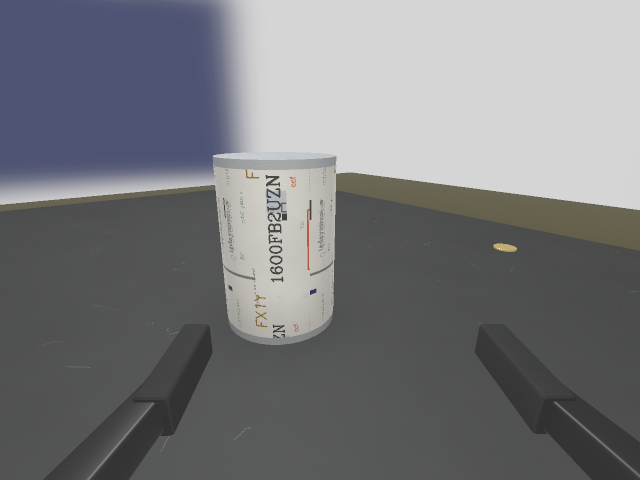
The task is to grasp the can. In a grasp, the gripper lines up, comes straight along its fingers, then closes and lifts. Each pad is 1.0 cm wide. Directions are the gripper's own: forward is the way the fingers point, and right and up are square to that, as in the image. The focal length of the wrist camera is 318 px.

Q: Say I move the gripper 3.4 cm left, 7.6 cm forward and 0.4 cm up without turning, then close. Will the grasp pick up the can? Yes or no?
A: No
